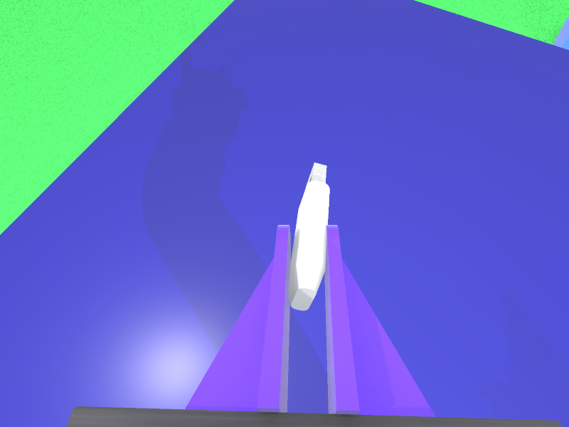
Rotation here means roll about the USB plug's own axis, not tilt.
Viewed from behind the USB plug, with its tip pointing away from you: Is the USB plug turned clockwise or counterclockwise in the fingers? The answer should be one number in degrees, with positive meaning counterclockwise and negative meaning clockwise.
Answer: -15

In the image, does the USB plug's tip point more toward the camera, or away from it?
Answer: away

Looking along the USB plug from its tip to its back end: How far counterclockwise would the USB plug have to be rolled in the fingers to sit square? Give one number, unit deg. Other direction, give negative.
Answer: -15
